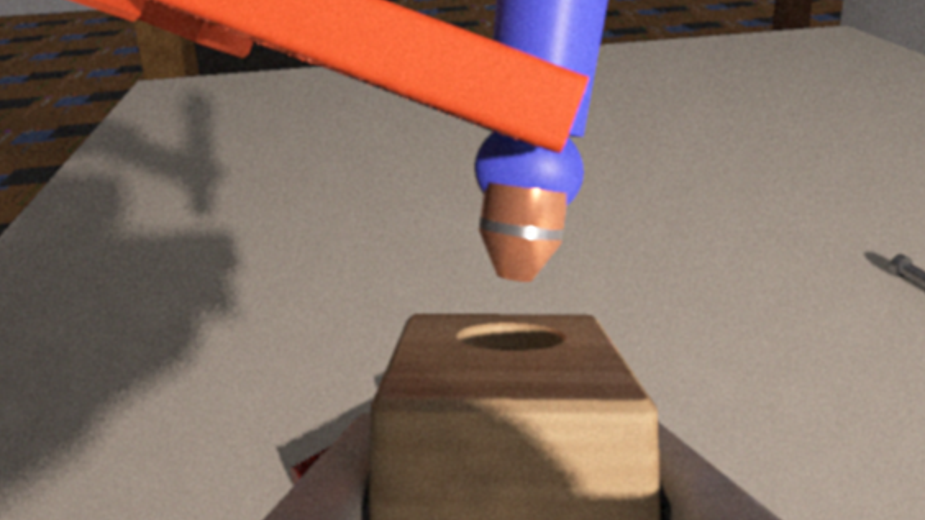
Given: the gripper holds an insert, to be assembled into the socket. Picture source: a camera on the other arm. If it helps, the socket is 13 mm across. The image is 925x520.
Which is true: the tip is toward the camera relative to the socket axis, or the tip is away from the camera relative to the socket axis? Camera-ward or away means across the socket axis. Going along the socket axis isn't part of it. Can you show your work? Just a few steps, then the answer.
Tip at [514, 277], socket at [511, 336]
Gap along the axis ≈ 5.9 mm
Pushed straight in, it lands at [514, 322]
Its miss has a component of 13.8 px away from the camera
Scale that way ≈ 1.87 px/mm
Offset = 13.8 / 1.87 = 7.4 mm
Answer: Away
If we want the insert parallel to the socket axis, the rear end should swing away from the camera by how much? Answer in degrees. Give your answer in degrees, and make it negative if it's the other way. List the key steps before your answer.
If it were straight, the insert would be seen about 80° from end-on
It's seen about 81° from end-on
Its rear end leans 81 - 80 = 1° away from the camera, so its tip points toward the camera
Answer: -1
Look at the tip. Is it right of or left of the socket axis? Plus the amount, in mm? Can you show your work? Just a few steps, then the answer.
Tip at [514, 277], socket at [511, 336]
Gap along the axis ≈ 5.9 mm
Pushed straight in, it lands at [514, 322]
Its miss has a component of 3.0 px right
Scale that way ≈ 7.74 px/mm
Offset = 3.0 / 7.74 = 0.4 mm
Answer: 0.4 mm right
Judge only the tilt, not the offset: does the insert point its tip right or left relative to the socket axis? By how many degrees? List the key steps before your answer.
Tip at [514, 277]
30 mm back along its center line: [543, 59]
If it were straight, that would be at [513, 57]
The difference has a component of 30.0 px right
At about 7.27 px/mm, that's 30.0 / 7.27 = 4.1 mm
Its rear end leans asin(4.1 / 30) = 8° that way, so its tip points left
Answer: 8° left
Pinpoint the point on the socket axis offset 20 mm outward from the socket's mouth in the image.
[510, 174]
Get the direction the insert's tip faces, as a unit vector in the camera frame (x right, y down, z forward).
[-0.14, 0.99, -0.08]
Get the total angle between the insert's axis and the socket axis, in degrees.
8
